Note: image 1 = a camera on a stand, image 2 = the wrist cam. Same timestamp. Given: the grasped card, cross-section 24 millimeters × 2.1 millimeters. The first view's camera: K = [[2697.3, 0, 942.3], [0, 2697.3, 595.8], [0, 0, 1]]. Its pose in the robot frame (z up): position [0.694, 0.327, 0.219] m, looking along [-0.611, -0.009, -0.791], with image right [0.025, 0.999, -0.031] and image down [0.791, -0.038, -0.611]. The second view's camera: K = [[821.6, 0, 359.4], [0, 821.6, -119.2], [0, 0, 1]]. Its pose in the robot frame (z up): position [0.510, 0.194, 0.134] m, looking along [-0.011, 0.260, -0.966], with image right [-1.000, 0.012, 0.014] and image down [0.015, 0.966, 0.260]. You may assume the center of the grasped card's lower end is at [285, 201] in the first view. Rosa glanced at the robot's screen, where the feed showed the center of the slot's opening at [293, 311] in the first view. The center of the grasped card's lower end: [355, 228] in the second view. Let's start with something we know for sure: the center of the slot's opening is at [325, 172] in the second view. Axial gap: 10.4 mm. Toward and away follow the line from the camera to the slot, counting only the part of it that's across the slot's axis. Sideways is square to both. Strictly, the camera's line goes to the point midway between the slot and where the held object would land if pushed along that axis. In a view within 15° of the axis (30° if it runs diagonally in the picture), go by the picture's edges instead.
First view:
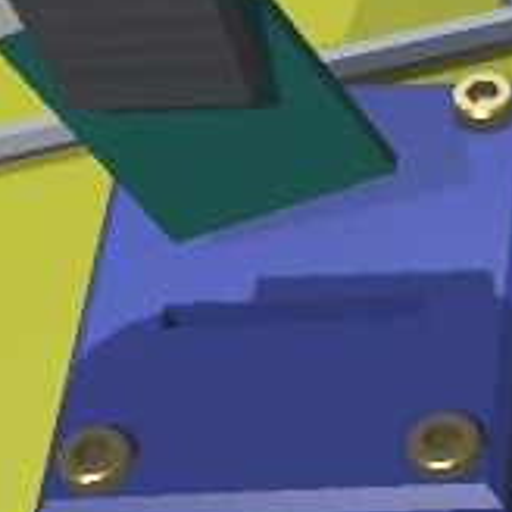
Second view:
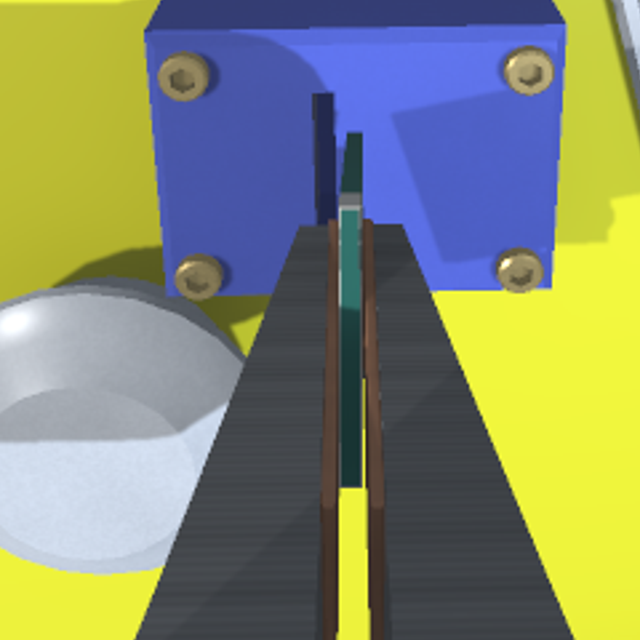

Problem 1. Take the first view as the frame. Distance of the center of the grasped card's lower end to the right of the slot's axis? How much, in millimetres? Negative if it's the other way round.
+2.3
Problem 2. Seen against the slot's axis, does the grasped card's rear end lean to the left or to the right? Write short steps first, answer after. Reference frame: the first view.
Leading end at [285, 201]
10 mm back along its center line: [224, 129]
If it were straight, that would be at [261, 121]
The difference has a component of 37.8 px to the left
At about 11.3 px/mm, that's 37.8 / 11.3 = 3.3 mm
Its rear end leans asin(3.3 / 10) = 19° that way, so its leading end points to the right
Answer: left
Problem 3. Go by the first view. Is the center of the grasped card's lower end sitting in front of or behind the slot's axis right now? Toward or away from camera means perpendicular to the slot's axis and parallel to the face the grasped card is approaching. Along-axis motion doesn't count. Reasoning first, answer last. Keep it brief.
The first view: leading end at [285, 201], slot at [293, 311]
The second view: leading end at [355, 228], slot at [325, 172]
Let g be the gap along the axis, d the offset away from the first view's camera, and s the offset to the right in the first view
s ≈ 2.3 mm
In the first view it looks 9.9 mm out along the axis: 0.72 g + 0.7 d = 9.9
In the second view it looks 4.1 mm across the axis (right is positive): 0.92 d + 0.38 s = 4.1
Solving: g = 10.3 mm, d = 3.5 mm
Answer: behind
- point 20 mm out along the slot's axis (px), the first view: [244, 155]
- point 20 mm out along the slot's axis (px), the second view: [320, 276]
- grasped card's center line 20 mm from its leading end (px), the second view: [352, 291]
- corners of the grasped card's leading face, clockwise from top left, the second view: [346, 132], [363, 132], [363, 326], [347, 326]
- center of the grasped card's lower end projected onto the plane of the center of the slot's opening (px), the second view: [354, 178]
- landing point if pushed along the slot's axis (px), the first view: [309, 279]
